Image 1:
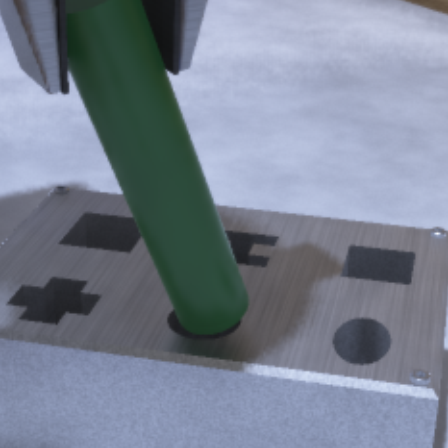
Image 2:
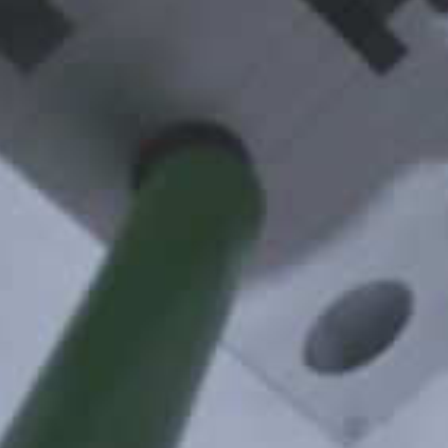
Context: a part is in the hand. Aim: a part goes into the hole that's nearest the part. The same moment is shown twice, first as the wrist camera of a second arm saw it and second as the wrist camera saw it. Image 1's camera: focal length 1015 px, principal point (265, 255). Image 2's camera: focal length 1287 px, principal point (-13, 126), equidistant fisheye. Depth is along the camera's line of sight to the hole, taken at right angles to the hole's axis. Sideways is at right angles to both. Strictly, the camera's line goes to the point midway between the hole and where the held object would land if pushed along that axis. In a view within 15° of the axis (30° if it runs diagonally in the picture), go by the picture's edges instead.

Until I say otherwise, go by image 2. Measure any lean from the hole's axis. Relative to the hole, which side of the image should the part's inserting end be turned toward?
Left
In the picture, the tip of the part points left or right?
right
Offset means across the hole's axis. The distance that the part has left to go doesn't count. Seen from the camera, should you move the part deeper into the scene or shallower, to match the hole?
Shallower
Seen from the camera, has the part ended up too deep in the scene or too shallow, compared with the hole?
Too deep
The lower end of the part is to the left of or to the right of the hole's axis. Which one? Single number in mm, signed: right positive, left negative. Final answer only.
0.7
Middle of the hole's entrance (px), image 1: (204, 319)
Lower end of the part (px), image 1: (213, 307)
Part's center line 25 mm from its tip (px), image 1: (188, 244)
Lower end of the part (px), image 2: (205, 202)
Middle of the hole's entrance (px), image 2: (192, 177)
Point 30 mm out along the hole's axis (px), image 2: (219, 258)
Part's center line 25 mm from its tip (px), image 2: (170, 277)
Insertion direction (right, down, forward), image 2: [0.01, -0.38, 0.93]
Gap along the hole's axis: 5.1 mm
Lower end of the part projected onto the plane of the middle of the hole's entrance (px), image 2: (200, 190)
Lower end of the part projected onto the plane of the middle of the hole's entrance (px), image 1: (213, 322)
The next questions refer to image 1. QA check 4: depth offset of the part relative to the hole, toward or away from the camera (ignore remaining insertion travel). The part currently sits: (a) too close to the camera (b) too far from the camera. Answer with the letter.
a
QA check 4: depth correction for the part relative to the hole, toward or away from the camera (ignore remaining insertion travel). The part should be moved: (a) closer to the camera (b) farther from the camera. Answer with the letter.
b
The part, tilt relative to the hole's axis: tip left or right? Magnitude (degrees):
Right, 16 degrees
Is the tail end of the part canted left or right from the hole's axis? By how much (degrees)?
Left, 16 degrees
